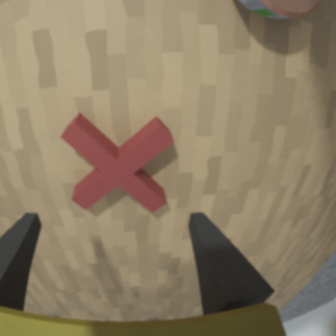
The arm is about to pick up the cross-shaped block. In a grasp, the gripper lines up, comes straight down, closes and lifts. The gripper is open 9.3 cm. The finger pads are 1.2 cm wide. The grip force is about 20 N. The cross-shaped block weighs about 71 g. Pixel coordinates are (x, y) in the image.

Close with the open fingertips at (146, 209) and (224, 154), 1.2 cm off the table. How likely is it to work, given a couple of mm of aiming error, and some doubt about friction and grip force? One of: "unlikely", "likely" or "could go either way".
could go either way
